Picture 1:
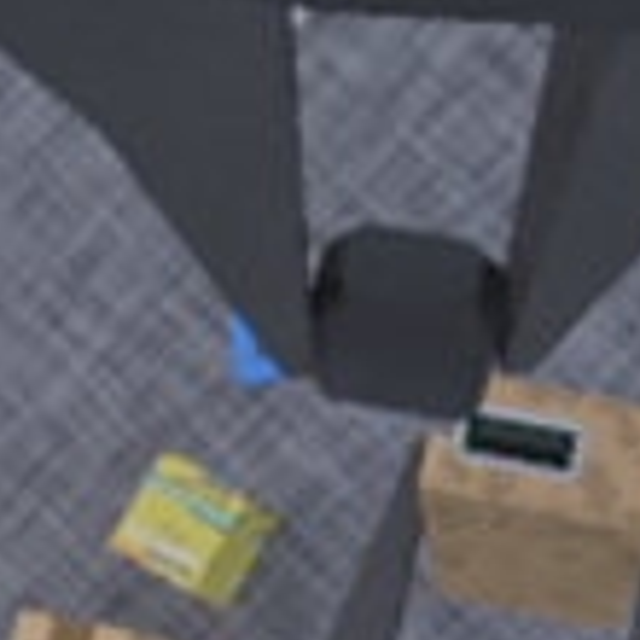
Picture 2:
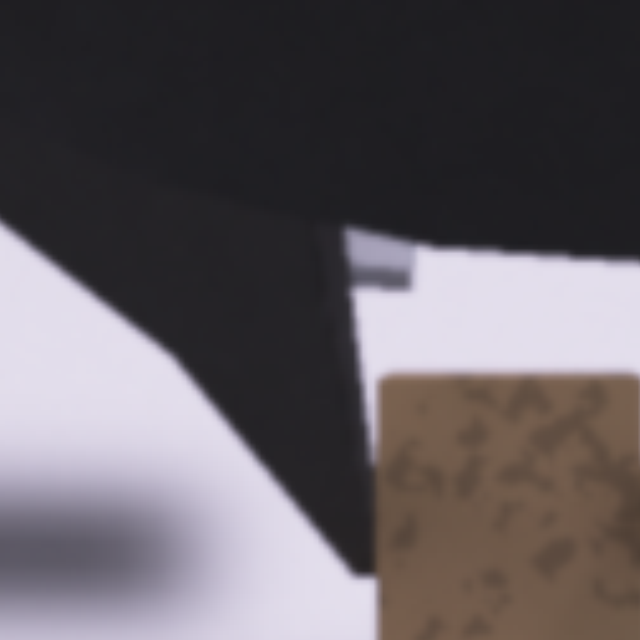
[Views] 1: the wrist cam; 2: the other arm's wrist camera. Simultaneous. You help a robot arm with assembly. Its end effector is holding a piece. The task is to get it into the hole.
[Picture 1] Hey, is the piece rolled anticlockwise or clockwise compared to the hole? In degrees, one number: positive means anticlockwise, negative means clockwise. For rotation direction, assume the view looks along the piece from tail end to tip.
2
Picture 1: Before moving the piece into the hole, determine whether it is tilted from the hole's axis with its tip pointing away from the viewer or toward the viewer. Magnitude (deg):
0 deg
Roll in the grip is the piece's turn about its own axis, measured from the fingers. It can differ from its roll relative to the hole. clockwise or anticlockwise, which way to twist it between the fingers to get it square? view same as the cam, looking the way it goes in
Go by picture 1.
anticlockwise
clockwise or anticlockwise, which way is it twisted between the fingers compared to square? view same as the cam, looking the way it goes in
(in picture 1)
clockwise
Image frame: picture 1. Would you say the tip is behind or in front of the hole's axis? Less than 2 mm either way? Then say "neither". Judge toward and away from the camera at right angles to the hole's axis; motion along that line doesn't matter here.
neither
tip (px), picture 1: (399, 405)
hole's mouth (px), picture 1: (519, 441)
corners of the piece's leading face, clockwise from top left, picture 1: (345, 374), (460, 396), (452, 437), (337, 415)
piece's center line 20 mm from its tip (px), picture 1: (405, 335)
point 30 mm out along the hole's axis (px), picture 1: (526, 342)
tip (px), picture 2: (355, 278)
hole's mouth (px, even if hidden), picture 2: (474, 394)
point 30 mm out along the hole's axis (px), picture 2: (472, 123)
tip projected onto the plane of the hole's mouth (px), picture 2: (354, 385)
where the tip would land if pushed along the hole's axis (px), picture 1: (404, 439)
